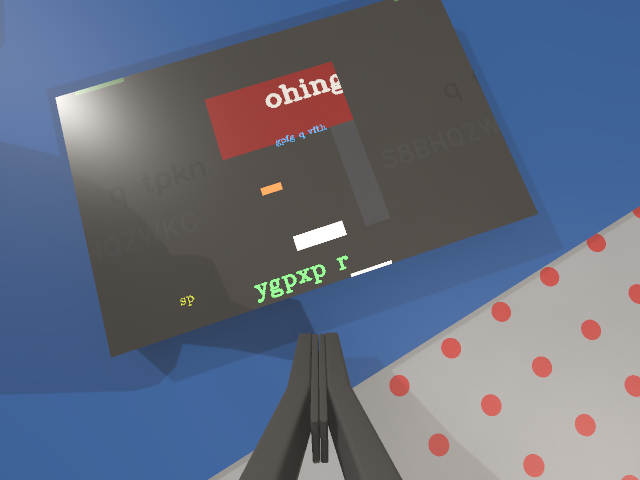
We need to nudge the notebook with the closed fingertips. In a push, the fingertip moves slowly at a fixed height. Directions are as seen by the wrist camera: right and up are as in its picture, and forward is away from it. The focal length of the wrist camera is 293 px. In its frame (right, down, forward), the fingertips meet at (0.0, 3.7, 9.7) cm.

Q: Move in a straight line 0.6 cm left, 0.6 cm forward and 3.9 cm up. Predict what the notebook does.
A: It slides along with almost no turn.
